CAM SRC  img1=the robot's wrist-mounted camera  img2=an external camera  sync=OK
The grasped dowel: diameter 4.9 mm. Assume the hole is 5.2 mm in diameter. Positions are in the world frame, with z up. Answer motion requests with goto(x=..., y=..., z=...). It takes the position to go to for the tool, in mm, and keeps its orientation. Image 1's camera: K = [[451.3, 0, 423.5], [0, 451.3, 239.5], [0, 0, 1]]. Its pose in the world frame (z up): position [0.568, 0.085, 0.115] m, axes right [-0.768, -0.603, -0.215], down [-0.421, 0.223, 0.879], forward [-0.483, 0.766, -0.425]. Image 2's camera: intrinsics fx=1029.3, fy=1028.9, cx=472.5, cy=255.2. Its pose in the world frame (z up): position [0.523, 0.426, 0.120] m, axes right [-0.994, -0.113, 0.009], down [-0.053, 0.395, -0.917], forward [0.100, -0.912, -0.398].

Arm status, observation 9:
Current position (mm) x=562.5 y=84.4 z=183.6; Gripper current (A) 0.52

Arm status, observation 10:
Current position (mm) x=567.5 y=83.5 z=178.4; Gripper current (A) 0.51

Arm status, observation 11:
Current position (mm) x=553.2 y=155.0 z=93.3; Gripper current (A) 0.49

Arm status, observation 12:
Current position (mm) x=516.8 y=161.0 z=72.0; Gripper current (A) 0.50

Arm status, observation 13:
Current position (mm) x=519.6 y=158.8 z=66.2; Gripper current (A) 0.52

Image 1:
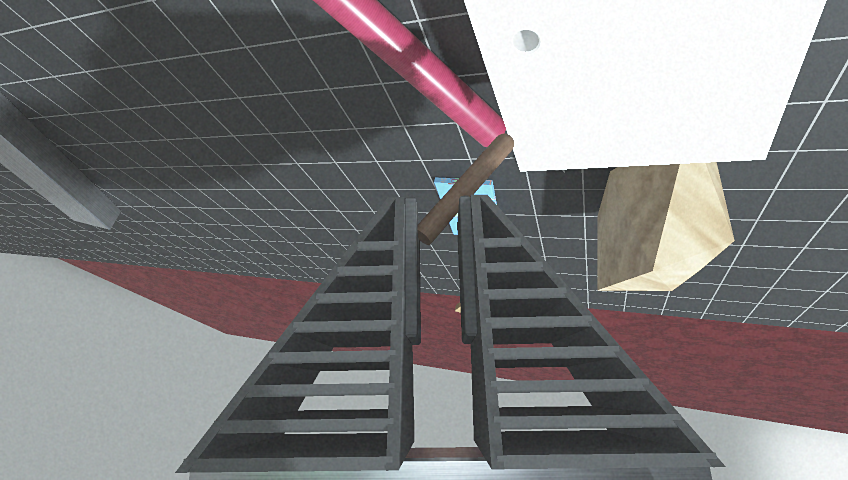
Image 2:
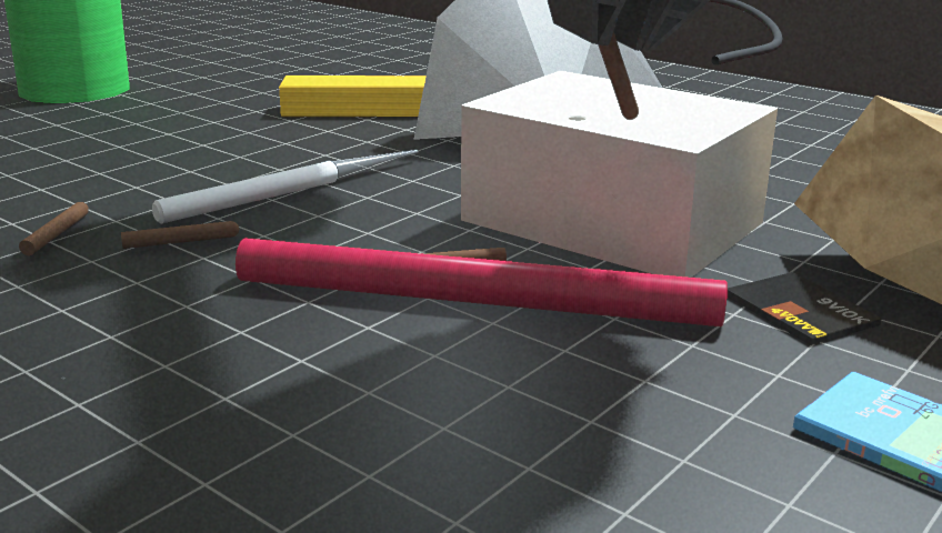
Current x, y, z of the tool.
x=519.6 y=158.8 z=66.2

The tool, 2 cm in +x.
goto(x=539.6, y=158.8, z=66.2)
